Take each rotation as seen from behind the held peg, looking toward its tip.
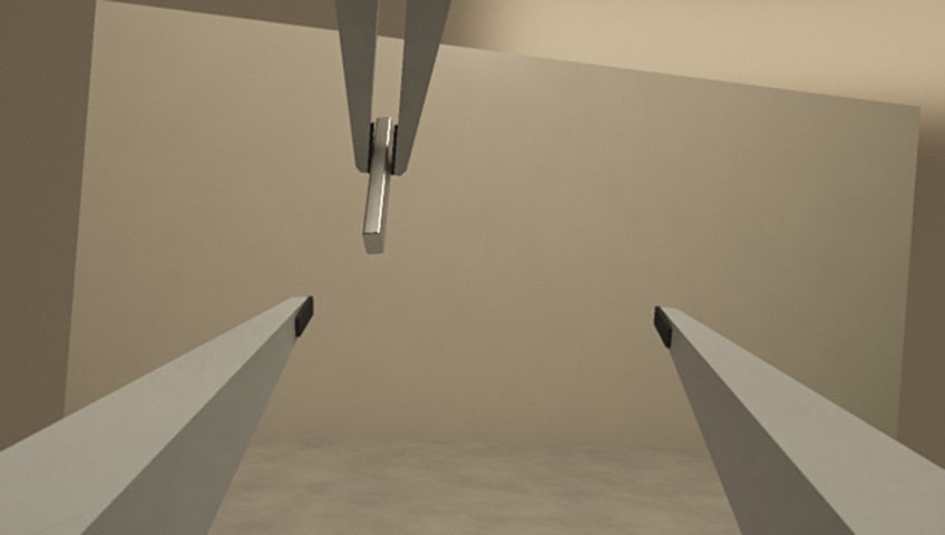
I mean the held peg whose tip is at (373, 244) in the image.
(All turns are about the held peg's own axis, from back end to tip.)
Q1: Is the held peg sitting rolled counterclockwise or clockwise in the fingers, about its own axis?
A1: clockwise
